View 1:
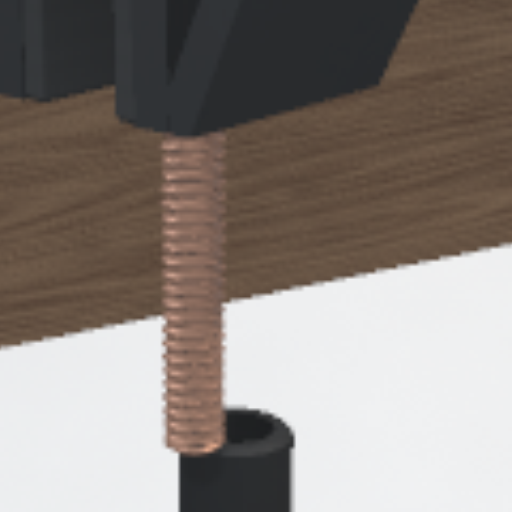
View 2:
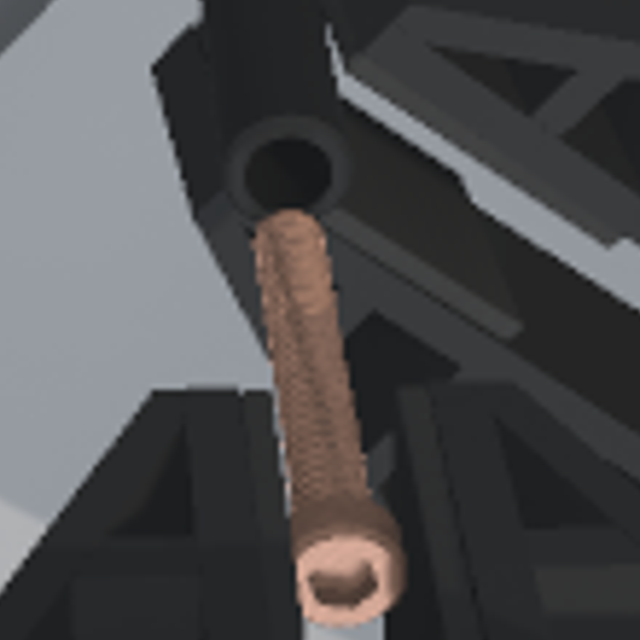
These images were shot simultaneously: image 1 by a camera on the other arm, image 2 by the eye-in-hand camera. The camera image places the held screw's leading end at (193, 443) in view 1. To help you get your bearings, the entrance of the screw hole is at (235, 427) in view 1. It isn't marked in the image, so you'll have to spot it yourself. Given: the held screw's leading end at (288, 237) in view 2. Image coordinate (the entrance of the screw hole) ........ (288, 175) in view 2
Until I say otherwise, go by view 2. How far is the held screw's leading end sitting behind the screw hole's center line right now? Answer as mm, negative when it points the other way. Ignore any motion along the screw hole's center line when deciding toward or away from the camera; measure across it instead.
4.0

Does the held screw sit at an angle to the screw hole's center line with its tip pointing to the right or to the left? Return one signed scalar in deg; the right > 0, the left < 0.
0
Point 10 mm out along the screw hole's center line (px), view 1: (236, 282)
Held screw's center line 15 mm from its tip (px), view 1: (193, 220)
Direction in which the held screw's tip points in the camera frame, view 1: [0.03, 0.94, 0.33]
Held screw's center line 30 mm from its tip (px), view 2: (342, 577)
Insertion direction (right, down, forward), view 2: [0.00, -0.50, 0.86]
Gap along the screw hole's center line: 0.1 mm
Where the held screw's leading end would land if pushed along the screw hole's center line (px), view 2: (288, 236)
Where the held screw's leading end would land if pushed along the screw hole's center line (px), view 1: (193, 445)
